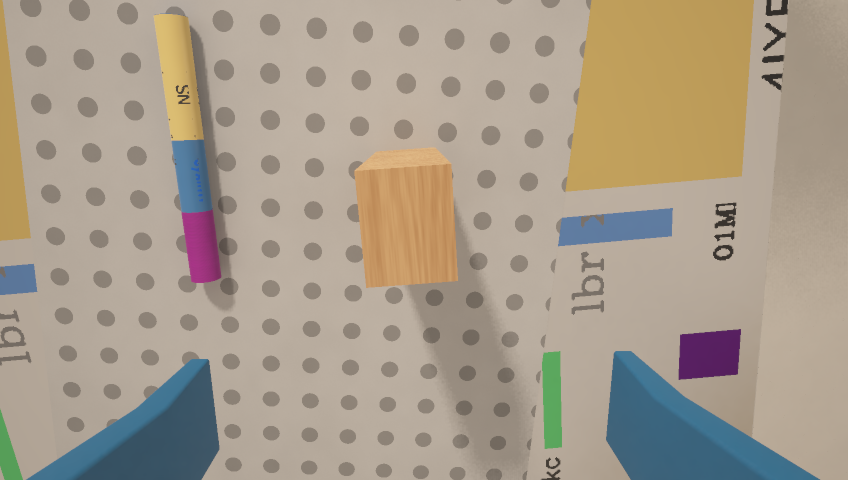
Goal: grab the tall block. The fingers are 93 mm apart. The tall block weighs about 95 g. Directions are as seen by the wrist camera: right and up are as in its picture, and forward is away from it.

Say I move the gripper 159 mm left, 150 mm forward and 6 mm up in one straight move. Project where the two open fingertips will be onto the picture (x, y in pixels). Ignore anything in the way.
[38, 300] and [212, 297]

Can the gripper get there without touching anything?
Yes.

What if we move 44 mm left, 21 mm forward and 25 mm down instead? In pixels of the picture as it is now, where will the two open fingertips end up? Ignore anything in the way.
[88, 471] and [425, 463]

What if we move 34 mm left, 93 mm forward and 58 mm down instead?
[228, 469] and [448, 464]

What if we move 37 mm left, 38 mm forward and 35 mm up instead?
[147, 251] and [446, 247]

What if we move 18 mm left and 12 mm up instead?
[139, 355] and [535, 348]
